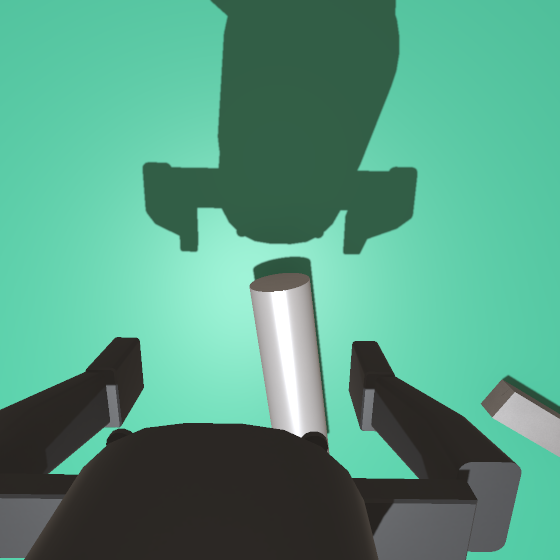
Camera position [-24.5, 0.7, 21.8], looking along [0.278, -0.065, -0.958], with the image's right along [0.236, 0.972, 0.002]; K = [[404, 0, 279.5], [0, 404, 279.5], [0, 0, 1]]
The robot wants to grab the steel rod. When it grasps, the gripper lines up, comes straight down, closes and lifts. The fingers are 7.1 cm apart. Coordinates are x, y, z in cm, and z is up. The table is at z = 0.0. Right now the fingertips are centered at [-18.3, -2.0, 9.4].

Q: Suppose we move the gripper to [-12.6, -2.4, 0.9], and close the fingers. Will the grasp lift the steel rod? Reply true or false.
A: true

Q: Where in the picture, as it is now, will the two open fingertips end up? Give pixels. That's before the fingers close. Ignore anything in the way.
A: [215, 380] and [337, 382]

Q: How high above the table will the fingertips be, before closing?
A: 0.9 cm
